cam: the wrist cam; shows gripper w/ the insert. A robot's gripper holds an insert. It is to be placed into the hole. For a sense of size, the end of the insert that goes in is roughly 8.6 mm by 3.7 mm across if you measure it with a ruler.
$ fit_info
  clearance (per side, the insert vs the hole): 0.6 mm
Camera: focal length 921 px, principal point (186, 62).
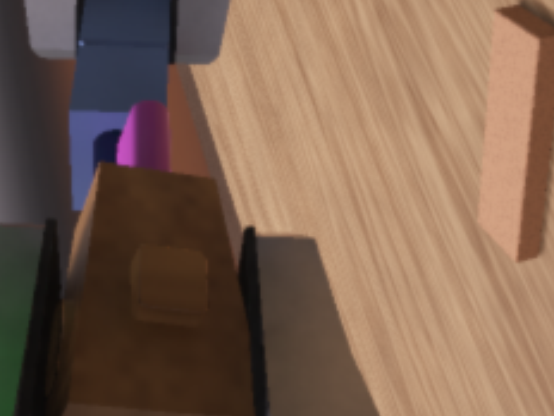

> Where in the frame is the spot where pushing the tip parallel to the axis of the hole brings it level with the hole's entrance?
(143, 124)
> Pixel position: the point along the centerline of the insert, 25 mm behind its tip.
(143, 380)
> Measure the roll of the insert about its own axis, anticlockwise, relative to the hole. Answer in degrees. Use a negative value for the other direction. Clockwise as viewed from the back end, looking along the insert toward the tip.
-13
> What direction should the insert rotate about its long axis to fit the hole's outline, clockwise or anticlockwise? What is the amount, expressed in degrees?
anticlockwise, 13°
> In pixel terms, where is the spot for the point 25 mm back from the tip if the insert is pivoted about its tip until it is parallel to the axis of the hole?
(129, 364)
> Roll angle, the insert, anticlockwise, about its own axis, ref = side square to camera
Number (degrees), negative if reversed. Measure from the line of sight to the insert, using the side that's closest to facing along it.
-15
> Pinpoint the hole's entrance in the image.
(117, 164)
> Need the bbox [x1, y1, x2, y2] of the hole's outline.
[92, 129, 142, 197]
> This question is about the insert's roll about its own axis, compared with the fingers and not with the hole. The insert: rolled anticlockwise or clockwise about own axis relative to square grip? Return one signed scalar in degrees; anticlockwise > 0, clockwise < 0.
-13
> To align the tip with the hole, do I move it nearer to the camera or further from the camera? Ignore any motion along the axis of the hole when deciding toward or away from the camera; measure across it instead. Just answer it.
further
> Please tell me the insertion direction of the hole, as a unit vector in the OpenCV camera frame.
[0.00, -0.64, 0.77]
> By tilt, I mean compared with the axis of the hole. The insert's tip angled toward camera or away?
toward
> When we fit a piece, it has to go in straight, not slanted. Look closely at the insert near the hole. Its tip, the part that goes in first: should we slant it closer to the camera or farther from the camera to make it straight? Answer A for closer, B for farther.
B
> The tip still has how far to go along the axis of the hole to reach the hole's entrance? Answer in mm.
0.5 mm
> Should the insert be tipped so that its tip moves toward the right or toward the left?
Its tip should move toward the right.
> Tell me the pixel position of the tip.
(143, 128)
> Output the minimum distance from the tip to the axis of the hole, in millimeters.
6.1 mm
